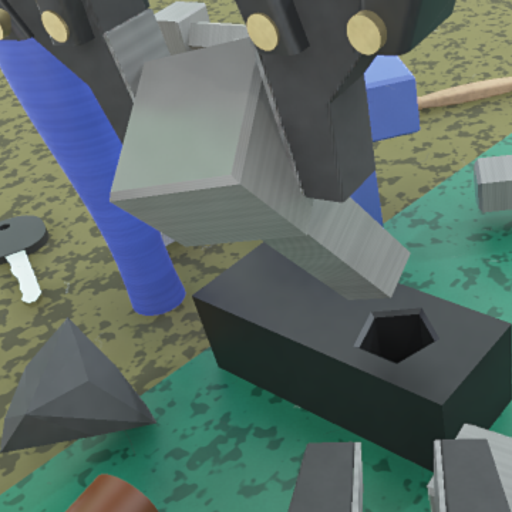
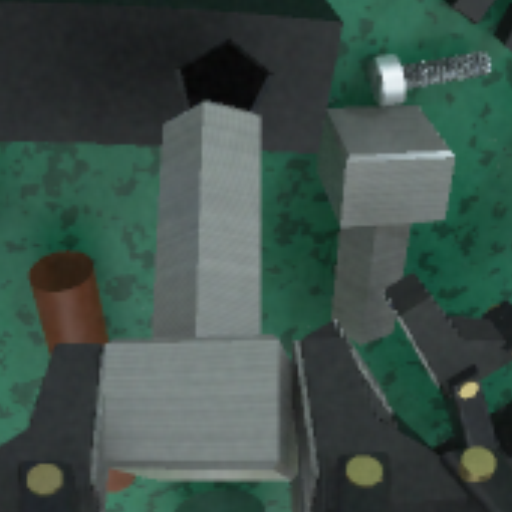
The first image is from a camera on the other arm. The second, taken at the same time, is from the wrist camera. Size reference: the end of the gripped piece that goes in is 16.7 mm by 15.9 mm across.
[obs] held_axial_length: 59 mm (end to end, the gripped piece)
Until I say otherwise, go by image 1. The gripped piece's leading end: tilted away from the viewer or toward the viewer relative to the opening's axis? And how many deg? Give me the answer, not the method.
25° away
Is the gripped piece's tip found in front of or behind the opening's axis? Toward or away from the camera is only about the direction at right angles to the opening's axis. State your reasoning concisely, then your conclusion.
Image 1: leading end at [376, 269], opening at [396, 333]
Image 2: leading end at [214, 122], opening at [223, 87]
Let g be the gap along the axis, d the offset away from image 1's camera, and s the offset to the right in image 1
s ≈ -2.2 mm
In image 1 it looks 14.0 mm out along the axis: 0.75 g + 0.66 d + 0.01 s = 14.0
In image 2 it looks 5.4 mm out along the axis: 0.42 g - 0.84 d - 0.33 s = 5.4
Solving: g = 16.4 mm, d = 2.6 mm
=> Behind
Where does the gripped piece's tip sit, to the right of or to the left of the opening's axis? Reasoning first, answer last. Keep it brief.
Leading end at [376, 269], opening at [396, 333]
Gap along the axis ≈ 16.3 mm
Pushed straight in, it lands at [385, 327]
Its miss has a component of 9.7 px to the left
Scale that way ≈ 4.42 px/mm
Offset = 9.7 / 4.42 = 2.2 mm
=> Left
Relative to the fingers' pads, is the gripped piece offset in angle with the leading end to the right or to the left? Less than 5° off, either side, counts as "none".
none
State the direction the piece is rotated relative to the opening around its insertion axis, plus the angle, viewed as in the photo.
counterclockwise, 19°
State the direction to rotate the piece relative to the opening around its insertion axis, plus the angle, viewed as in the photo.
clockwise, 19°
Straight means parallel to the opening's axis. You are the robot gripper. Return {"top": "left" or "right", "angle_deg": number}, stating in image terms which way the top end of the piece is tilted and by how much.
{"top": "left", "angle_deg": 24}
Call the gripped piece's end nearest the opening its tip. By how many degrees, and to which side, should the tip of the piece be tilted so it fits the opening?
24° to the left
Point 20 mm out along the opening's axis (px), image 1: [385, 261]
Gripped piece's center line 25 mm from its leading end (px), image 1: [312, 217]
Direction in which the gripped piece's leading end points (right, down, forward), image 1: [0.42, 0.30, 0.86]
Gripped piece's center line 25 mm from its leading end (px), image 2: [211, 259]
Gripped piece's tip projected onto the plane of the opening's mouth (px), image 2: [205, 83]
